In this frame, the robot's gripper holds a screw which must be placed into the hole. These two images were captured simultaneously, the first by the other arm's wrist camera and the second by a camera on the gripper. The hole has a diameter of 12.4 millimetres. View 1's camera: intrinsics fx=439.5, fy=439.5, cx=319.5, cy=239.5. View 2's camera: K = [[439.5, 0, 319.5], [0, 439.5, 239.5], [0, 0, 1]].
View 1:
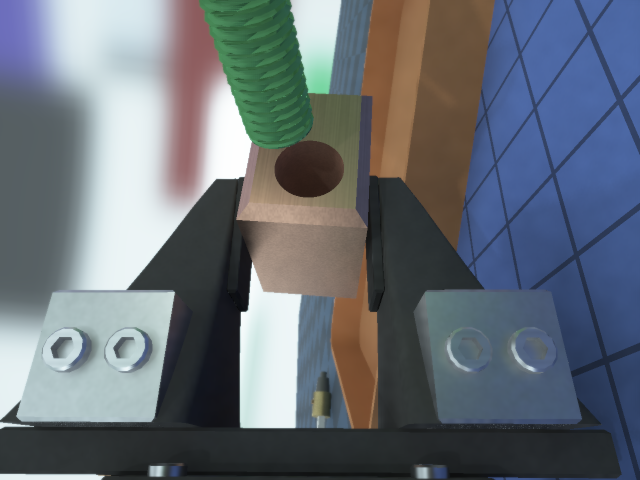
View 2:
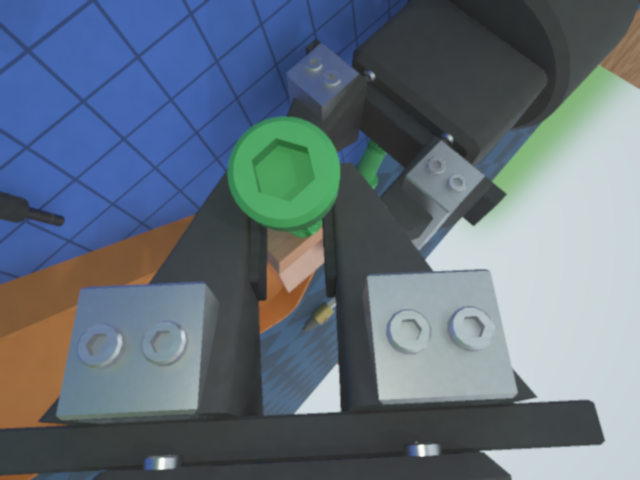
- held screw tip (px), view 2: [303, 218]
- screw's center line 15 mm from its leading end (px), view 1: [258, 46]
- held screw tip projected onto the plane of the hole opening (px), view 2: [304, 223]
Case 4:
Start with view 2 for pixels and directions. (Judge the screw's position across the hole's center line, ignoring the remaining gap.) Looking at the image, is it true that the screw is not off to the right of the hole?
Yes
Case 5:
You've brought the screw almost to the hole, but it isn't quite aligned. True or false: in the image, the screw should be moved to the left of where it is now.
False
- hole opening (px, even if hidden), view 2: [304, 202]
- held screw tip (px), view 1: [280, 126]
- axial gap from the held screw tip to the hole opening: 0.005 m
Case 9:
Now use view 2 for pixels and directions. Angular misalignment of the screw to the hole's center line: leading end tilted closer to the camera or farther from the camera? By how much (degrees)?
farther, 10.6 deg
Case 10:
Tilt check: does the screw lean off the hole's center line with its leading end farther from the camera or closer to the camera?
farther
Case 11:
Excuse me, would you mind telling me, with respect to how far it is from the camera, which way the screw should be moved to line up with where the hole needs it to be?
Farther from the camera
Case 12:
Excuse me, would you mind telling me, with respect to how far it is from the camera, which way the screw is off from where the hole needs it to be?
Too near the camera
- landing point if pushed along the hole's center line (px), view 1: [283, 146]
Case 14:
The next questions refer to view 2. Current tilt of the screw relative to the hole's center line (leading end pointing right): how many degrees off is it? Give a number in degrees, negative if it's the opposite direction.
1.9
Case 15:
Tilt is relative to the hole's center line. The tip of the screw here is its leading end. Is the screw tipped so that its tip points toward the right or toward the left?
Its tip points toward the right.
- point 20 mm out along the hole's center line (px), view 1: [303, 80]
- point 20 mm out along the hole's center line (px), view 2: [300, 176]
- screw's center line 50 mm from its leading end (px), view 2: [288, 181]
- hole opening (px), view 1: [309, 168]
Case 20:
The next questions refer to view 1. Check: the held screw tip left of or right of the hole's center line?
left
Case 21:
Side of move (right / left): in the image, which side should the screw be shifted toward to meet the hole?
Right
